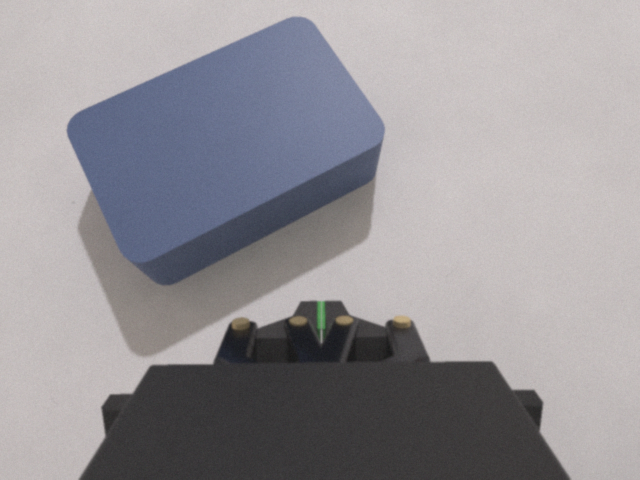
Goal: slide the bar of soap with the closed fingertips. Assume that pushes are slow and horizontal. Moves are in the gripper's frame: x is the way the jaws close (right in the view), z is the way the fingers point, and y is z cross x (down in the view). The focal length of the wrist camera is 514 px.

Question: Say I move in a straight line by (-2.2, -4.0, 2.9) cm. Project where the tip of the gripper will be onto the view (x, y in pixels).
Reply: (255, 184)

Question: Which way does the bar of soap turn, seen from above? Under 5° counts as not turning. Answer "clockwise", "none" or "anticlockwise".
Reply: none

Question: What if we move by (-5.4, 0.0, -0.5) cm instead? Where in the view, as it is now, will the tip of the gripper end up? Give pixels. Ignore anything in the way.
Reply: (141, 338)
